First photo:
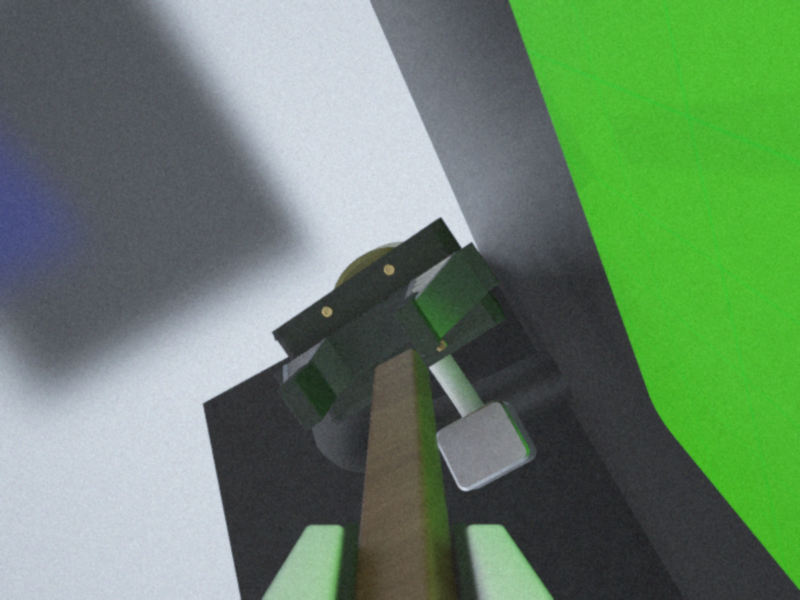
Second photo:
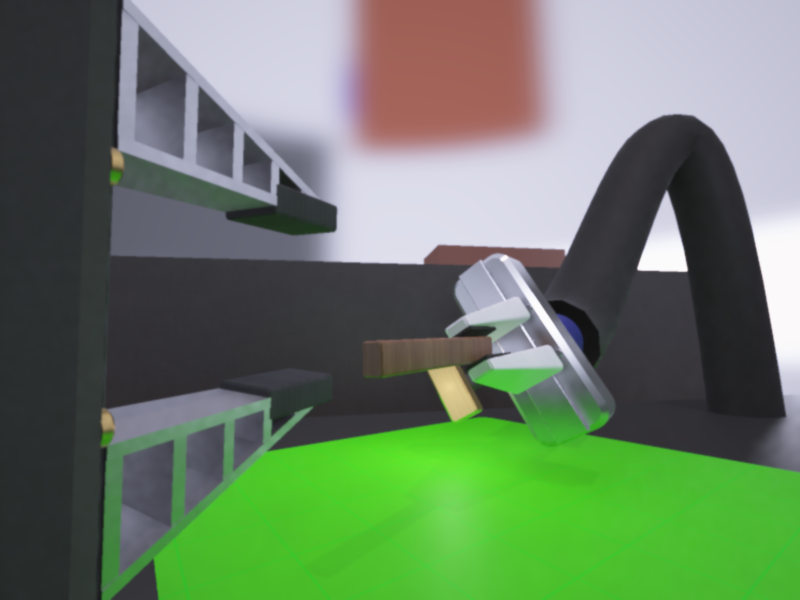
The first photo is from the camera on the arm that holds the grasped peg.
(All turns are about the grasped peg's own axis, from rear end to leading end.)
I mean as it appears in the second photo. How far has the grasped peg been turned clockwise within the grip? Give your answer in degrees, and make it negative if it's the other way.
29

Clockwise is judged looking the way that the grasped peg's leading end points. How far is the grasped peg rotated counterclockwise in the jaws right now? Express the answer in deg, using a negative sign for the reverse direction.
29

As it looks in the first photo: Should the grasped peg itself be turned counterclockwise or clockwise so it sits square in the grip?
clockwise

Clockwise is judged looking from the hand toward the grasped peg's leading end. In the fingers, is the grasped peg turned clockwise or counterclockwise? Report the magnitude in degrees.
29° counterclockwise
